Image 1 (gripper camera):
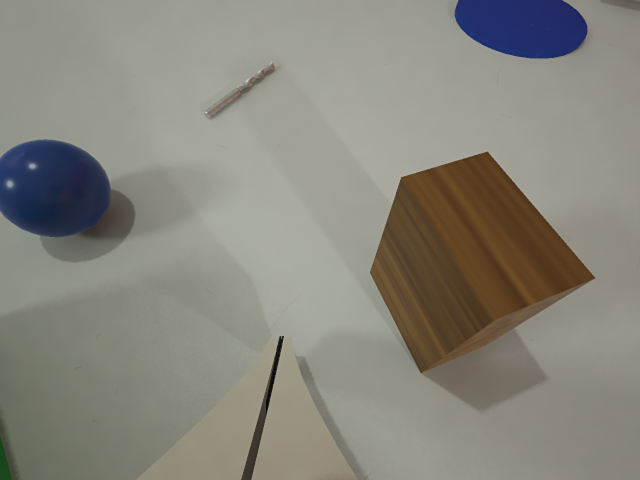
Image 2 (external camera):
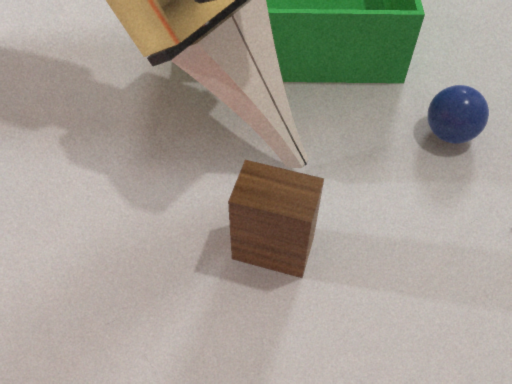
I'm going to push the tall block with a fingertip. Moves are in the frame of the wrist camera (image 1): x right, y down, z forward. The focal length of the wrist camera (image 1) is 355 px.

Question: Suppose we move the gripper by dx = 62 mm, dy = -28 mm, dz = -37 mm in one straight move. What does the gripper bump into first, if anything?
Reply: The tall block

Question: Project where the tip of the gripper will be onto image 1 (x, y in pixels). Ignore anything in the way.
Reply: [516, 292]

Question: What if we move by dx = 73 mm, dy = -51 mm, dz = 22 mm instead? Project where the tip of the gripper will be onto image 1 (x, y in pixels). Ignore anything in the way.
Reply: [464, 217]
